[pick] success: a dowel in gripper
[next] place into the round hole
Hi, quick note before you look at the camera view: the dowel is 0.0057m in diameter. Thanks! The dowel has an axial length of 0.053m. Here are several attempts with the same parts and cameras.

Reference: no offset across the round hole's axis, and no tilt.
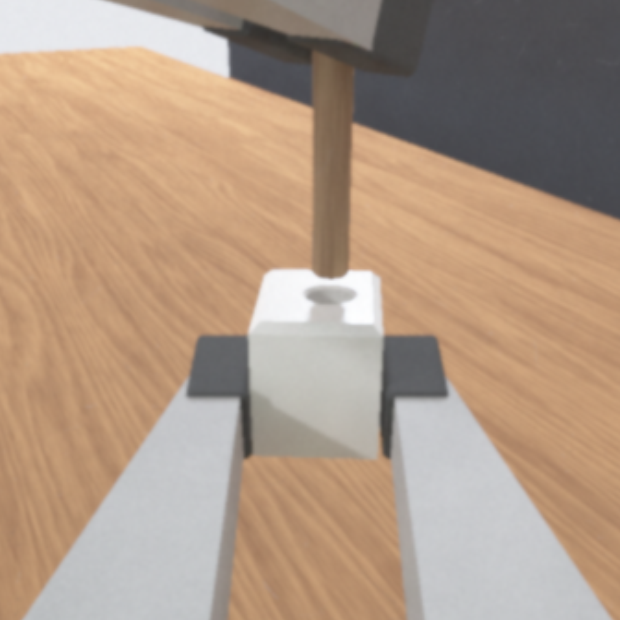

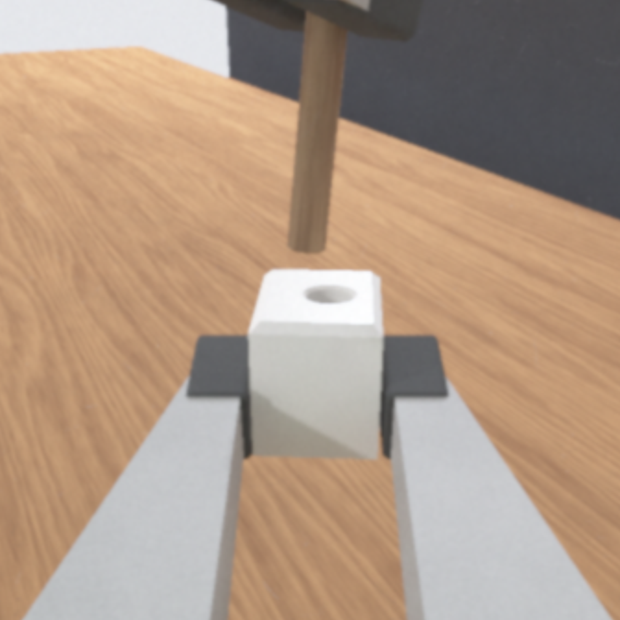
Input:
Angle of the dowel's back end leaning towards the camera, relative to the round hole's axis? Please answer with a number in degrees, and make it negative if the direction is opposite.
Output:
-5

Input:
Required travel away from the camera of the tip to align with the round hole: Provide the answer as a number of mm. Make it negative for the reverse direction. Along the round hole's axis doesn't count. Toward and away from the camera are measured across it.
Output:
4.1

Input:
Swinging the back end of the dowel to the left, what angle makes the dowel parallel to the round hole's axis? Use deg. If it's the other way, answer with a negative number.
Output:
5
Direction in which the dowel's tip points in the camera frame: [-0.09, 0.92, 0.38]

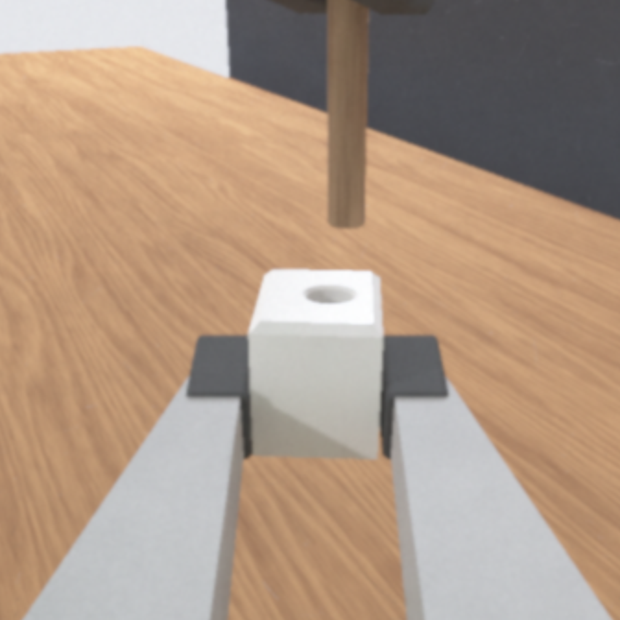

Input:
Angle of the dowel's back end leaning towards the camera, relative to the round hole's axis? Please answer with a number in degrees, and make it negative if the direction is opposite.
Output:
-3

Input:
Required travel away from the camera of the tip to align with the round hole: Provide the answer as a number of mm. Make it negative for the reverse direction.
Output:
-2.9

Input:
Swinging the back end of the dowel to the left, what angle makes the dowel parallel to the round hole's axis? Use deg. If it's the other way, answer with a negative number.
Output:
-1
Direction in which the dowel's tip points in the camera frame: [0.01, 0.91, 0.42]

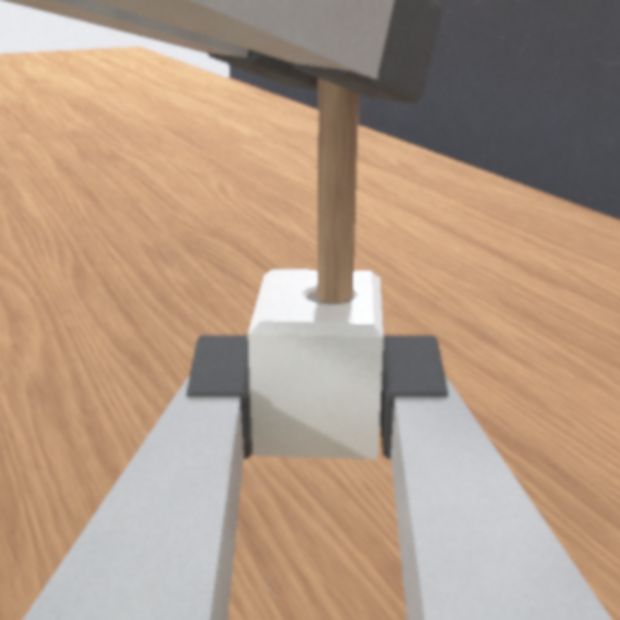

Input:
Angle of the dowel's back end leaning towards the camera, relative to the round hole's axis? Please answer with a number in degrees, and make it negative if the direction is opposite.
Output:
0

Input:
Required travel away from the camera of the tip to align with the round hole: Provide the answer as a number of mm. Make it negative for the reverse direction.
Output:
1.9

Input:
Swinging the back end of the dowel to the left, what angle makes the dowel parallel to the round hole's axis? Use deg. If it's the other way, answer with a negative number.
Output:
0
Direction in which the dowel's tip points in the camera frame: [-0.01, 0.89, 0.46]

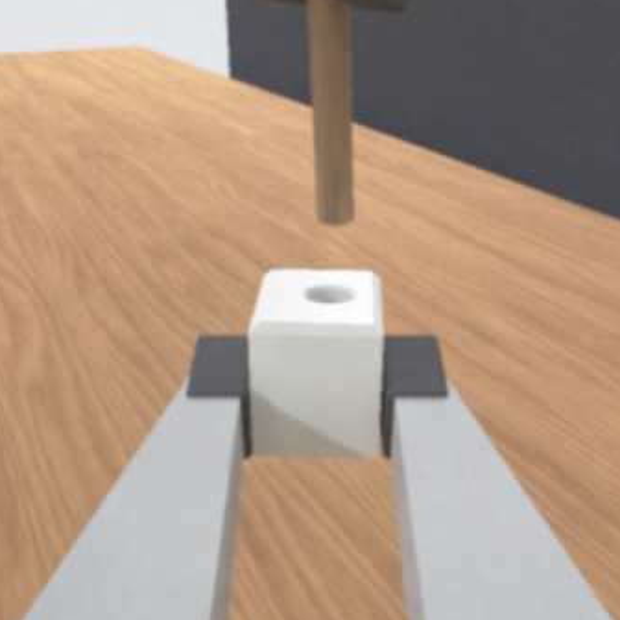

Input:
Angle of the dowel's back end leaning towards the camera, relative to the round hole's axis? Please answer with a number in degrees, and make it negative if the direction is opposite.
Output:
-3

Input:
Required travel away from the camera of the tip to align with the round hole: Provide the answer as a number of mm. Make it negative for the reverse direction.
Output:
-1.8

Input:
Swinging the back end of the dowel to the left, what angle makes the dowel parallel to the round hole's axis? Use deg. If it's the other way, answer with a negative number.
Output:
-3
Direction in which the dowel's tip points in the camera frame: [0.04, 0.91, 0.42]

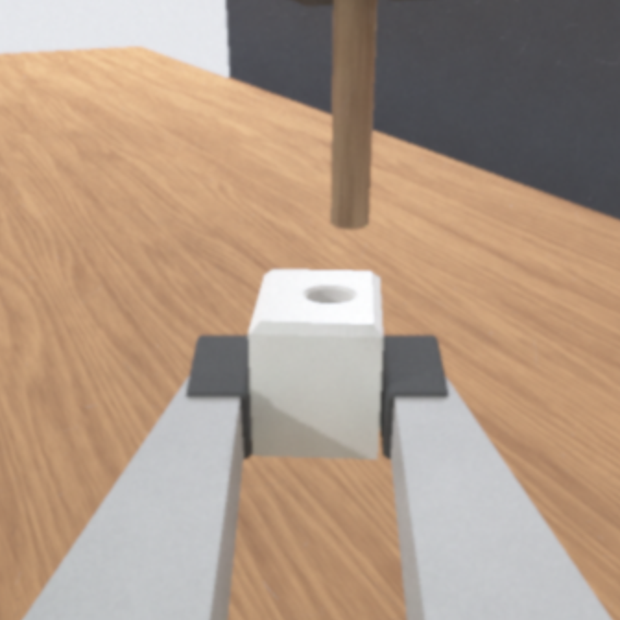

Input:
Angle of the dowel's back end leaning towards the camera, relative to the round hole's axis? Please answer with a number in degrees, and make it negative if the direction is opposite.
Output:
0

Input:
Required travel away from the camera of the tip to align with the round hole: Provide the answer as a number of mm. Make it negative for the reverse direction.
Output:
2.7

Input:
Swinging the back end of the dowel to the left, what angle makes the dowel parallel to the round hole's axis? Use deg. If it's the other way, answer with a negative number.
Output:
0
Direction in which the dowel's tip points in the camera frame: [-0.01, 0.89, 0.46]

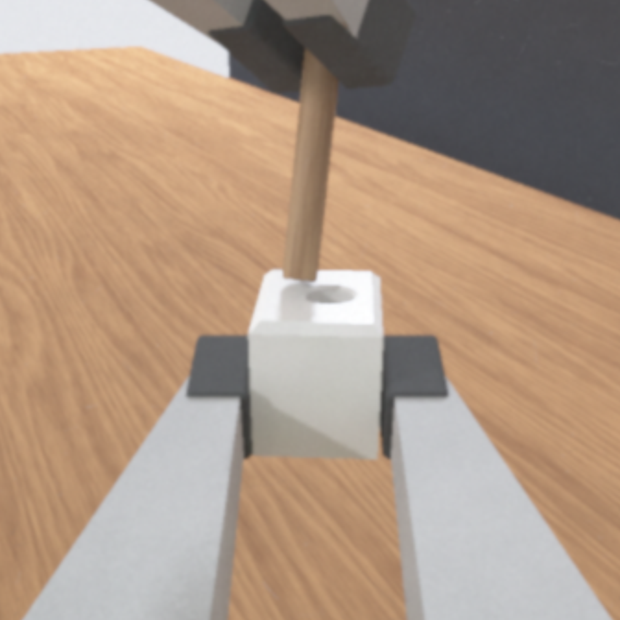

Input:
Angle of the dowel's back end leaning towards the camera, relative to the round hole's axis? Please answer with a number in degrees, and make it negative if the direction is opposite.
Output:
-20

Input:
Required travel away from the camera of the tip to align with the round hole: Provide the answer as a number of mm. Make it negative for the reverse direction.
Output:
-3.1

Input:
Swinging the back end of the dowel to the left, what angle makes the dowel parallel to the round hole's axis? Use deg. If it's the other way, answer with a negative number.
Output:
6
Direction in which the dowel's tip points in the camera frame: [-0.11, 0.99, 0.13]

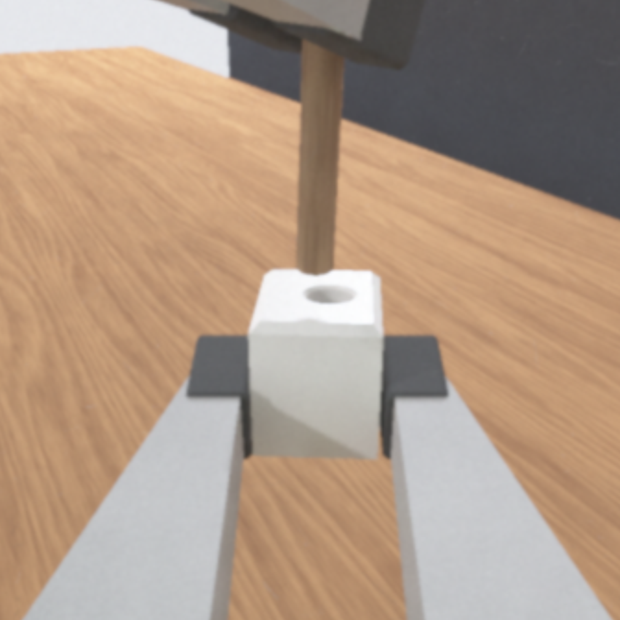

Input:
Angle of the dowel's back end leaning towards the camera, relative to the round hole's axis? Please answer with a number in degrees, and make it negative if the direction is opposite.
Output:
1

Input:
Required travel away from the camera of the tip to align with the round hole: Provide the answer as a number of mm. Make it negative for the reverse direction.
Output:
3.2

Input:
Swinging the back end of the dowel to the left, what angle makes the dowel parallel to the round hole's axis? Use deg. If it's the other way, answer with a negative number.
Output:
2
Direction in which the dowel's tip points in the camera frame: [-0.04, 0.88, 0.47]
